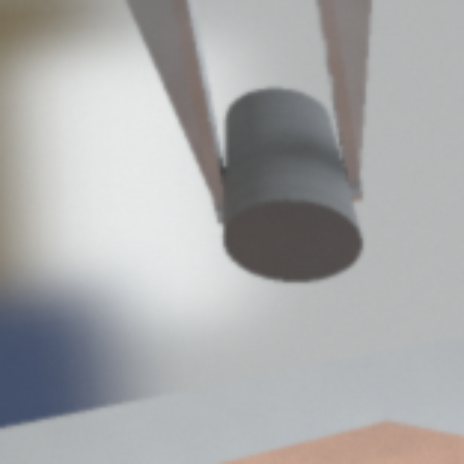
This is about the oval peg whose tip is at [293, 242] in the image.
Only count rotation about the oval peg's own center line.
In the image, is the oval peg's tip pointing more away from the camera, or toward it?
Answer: Toward

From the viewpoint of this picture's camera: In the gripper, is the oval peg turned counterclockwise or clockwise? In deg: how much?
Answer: Clockwise, 15 degrees

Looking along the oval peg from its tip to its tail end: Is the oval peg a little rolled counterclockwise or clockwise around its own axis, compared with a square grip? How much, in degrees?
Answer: Clockwise, 15 degrees

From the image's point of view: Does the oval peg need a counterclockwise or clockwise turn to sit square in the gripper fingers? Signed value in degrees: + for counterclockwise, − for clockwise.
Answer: 15
